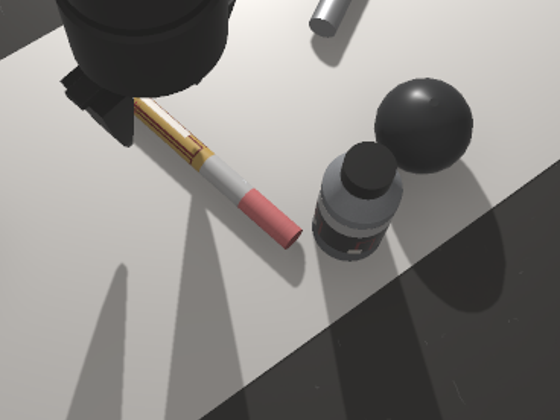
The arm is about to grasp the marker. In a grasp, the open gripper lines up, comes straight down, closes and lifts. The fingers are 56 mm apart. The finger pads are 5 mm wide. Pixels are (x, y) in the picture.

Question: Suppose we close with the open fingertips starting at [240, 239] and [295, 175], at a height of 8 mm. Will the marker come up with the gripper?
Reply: Yes
